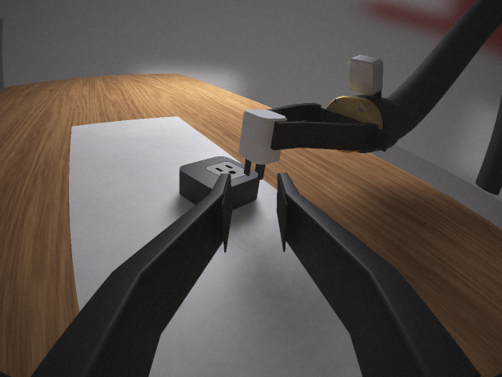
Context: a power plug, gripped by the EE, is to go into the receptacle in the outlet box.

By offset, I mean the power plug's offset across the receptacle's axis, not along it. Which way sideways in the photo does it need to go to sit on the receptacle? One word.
left
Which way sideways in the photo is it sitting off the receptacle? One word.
right
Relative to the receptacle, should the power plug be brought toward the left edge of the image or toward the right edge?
It should be brought toward the left edge.
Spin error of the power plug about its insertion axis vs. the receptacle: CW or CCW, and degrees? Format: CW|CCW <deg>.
CW 10
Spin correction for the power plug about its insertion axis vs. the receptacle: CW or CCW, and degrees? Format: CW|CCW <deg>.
CCW 10
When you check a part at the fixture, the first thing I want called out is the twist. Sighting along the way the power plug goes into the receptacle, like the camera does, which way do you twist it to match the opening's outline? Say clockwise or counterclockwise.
counterclockwise
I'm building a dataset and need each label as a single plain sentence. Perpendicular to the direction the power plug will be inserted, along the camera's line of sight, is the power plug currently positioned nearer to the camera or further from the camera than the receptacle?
It is positioned nearer to the camera.
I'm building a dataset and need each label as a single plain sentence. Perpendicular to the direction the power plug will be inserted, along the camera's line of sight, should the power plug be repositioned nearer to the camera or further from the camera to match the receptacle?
It should be repositioned further from the camera.
